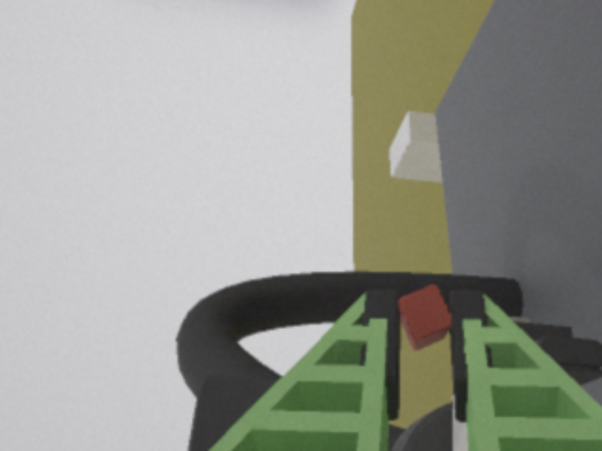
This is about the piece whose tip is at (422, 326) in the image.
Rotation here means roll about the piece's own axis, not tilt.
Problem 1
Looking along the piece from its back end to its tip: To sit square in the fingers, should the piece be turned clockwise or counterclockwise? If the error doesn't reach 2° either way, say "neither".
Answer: clockwise

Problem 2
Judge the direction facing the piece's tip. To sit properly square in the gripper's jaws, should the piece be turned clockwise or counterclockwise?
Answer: counterclockwise

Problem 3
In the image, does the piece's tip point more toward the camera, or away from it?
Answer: away

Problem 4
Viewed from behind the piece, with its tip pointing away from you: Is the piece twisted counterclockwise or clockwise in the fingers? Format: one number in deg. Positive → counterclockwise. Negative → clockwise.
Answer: 23
